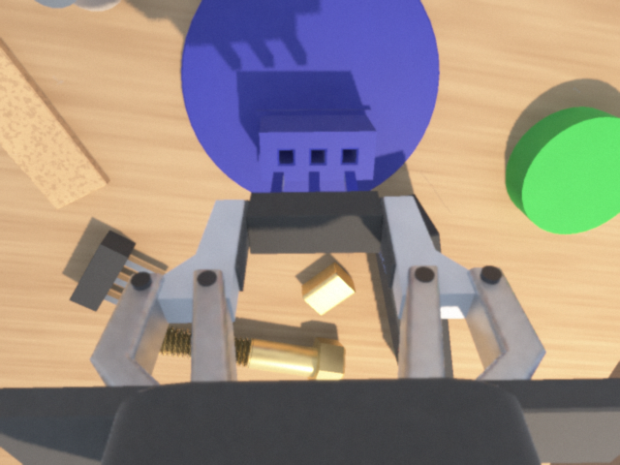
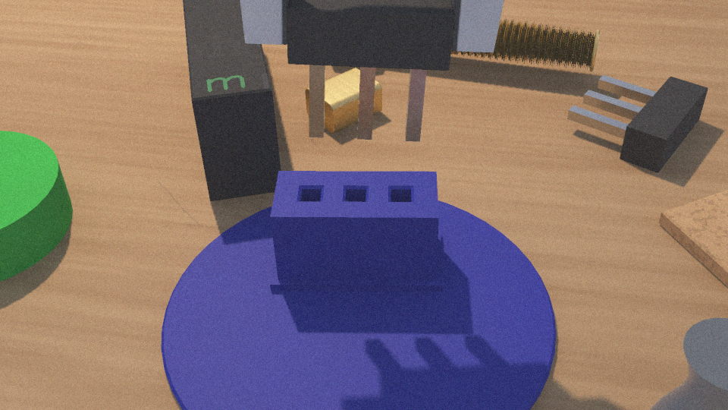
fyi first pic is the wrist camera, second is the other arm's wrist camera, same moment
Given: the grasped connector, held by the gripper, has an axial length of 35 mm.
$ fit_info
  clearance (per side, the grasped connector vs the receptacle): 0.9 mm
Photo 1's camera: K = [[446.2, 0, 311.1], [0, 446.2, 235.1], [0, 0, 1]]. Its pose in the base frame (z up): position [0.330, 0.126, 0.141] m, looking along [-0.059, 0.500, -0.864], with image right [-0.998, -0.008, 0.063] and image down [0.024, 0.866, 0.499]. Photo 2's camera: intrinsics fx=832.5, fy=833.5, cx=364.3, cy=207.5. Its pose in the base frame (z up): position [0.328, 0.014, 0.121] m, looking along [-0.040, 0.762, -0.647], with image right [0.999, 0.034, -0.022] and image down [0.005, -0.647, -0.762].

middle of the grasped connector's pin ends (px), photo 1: (314, 176)
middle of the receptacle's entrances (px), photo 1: (318, 157)
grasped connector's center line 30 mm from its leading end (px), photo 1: (314, 225)
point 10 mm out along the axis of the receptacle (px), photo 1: (320, 166)
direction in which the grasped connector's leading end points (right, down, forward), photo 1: [0.00, -0.58, 0.82]
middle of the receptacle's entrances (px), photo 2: (355, 193)
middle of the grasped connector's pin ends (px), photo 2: (364, 135)
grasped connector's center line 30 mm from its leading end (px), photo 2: (370, 22)
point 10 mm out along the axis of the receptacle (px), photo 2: (354, 163)
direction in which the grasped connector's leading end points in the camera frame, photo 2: [-0.04, 0.82, 0.58]
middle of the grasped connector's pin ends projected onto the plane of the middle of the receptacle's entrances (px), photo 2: (366, 193)
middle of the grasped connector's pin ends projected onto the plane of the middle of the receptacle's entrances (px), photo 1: (310, 157)

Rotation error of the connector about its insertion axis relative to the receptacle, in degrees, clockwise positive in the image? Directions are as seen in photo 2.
-2

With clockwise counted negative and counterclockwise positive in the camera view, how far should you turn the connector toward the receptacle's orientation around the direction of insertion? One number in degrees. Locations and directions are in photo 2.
-2°

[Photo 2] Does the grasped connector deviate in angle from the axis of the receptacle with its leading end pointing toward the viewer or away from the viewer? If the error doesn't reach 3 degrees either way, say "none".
toward

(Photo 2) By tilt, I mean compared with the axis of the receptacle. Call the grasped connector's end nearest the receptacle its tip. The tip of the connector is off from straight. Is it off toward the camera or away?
toward

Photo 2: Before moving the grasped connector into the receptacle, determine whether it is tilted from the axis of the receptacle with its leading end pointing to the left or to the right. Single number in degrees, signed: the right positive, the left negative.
-4

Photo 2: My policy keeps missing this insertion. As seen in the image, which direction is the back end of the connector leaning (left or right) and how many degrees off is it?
Right, 4 degrees
